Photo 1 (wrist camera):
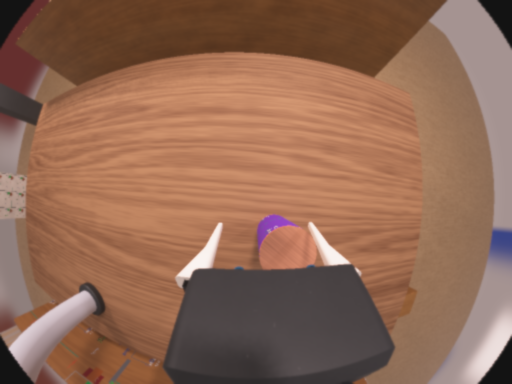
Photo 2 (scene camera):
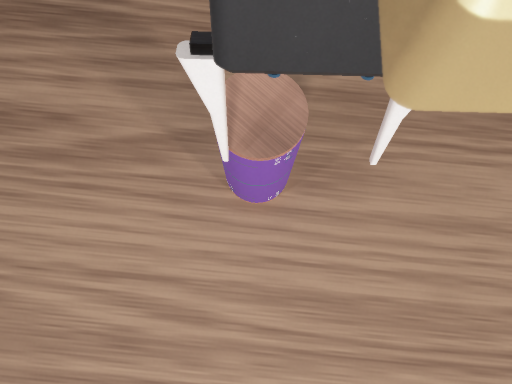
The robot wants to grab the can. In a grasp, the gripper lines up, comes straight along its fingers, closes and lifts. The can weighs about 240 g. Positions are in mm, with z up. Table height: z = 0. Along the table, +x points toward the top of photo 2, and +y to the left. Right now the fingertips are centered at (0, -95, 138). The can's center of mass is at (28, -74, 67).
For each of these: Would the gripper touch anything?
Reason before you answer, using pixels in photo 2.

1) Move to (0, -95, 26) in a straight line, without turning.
Path of the gripper's tip: (299, 160) to (283, 200)
Height above the table: 138 mm to 26 mm
After 13 mm, a finger hits the can at (228, 146).
Answer: Yes
